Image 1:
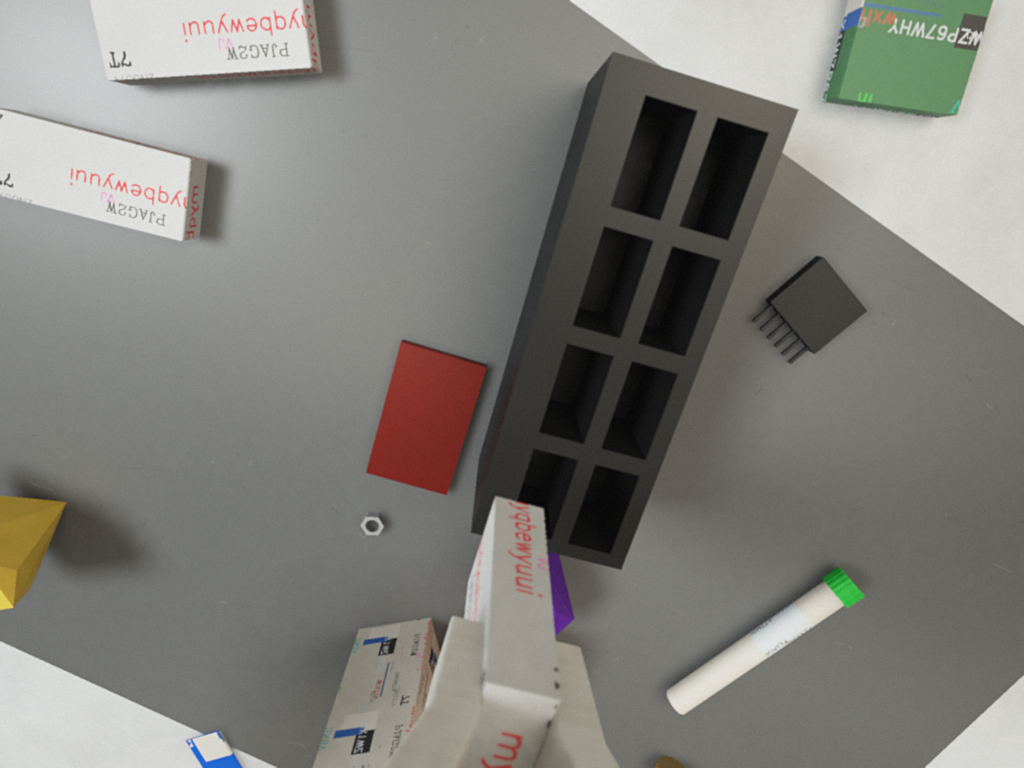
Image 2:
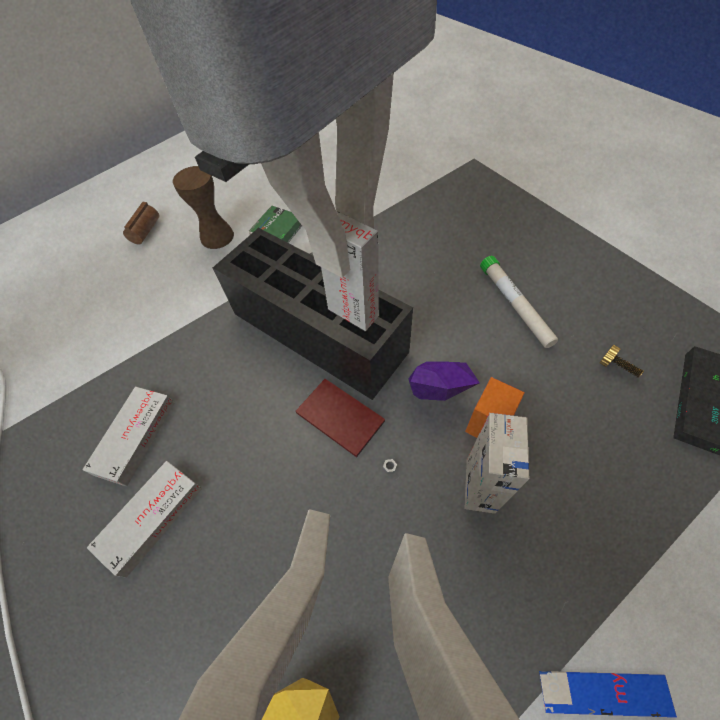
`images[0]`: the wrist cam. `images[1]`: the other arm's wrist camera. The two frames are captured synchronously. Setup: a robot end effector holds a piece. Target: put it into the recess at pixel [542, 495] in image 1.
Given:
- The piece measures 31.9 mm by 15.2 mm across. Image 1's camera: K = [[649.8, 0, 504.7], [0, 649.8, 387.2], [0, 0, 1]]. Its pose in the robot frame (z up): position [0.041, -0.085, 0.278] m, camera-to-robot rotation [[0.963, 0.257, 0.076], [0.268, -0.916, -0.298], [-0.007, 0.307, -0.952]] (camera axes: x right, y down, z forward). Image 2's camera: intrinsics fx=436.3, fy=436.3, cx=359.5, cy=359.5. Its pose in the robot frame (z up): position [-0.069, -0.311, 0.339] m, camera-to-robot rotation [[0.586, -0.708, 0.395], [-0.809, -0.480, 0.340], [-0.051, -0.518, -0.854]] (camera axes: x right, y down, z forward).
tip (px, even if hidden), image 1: x=505, y=545
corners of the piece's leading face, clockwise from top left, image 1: x=496, y=497, x=541, y=508, x=512, y=591, x=470, y=580
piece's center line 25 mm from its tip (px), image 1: x=504, y=595
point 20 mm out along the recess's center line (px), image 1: x=545, y=522
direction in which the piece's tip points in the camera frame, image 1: [0.01, -0.32, 0.95]
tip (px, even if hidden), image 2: x=353, y=313
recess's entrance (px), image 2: x=362, y=327
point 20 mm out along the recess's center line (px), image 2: x=361, y=311
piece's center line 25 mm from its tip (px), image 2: x=351, y=289
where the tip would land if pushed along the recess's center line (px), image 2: x=356, y=340
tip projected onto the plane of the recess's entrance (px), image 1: x=505, y=494
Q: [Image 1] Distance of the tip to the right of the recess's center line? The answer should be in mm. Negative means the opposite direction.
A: -13.4
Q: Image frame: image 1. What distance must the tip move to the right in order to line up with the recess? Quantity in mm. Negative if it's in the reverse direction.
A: 13.4
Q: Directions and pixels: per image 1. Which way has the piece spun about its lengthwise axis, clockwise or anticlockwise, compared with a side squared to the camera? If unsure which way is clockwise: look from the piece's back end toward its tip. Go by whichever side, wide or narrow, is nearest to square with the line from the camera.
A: clockwise
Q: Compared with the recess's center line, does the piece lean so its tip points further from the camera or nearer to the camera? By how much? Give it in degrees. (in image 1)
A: 1° nearer
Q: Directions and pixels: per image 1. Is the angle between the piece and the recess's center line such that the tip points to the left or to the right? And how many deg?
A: 0°
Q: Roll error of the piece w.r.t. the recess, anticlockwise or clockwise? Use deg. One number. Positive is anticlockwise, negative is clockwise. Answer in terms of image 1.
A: -1
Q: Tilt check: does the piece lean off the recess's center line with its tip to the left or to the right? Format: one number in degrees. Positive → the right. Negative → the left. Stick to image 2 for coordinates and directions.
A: -1
